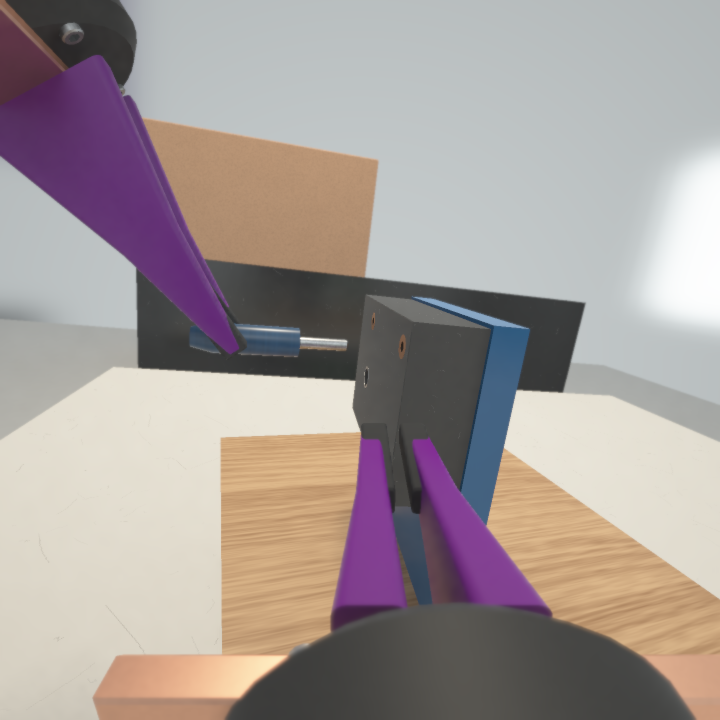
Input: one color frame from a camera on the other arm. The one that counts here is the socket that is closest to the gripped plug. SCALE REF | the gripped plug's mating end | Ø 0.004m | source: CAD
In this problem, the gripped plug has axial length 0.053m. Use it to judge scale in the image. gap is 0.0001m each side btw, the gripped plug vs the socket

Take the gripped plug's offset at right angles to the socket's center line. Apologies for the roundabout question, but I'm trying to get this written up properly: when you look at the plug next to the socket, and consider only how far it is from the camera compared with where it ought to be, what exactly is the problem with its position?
It's too close to the camera

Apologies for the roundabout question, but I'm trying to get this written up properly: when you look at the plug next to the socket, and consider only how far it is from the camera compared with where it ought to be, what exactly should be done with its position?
Move it farther from the camera

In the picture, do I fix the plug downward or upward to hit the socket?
Fix it upward in the picture.

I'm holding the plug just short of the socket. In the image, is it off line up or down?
down

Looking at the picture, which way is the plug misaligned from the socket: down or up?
Down

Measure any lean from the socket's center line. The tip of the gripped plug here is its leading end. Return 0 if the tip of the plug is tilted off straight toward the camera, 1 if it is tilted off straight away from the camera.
1

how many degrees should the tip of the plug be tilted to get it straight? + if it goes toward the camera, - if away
+8°

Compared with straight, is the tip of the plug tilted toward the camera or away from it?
The tip is tilted 8° away from the camera.
